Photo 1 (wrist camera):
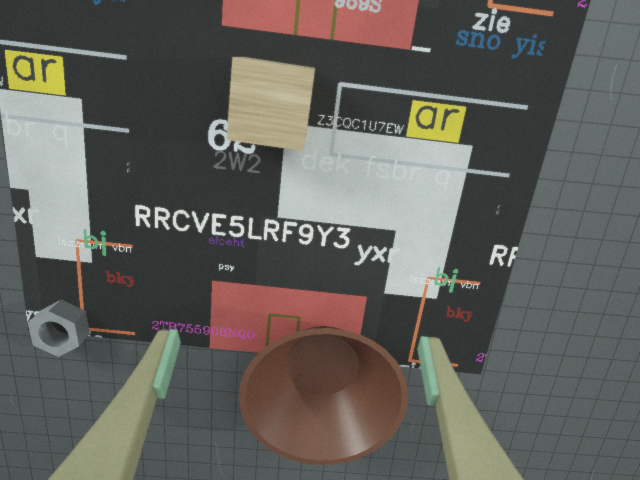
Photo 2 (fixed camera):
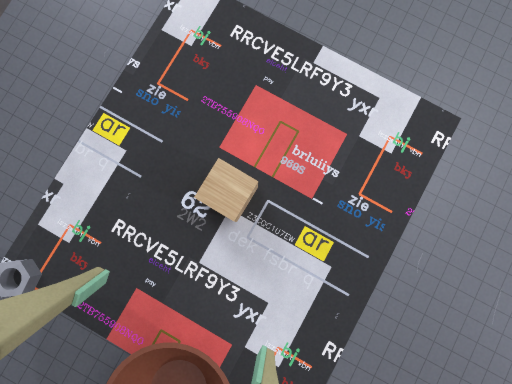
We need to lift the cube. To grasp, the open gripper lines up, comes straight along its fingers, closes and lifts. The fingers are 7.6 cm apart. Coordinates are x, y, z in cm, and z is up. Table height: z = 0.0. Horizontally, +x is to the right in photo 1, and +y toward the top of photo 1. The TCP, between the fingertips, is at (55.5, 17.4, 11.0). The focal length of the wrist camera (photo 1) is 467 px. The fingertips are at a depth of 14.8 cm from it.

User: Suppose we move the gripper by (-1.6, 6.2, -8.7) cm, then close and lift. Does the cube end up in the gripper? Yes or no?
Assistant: Yes

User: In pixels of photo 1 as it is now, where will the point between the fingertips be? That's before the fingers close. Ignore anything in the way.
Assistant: (268, 109)

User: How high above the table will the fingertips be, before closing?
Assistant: 2.3 cm

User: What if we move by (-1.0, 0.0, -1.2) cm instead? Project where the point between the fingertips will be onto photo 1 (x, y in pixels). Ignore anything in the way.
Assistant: (271, 319)

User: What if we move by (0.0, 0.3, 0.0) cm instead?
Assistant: (299, 331)

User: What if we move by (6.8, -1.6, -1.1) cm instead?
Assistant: (494, 360)

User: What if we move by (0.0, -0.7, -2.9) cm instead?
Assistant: (302, 310)

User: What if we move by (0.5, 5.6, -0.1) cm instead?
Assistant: (315, 161)

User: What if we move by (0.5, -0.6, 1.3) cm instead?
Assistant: (315, 381)

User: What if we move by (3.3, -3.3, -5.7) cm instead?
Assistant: (378, 331)
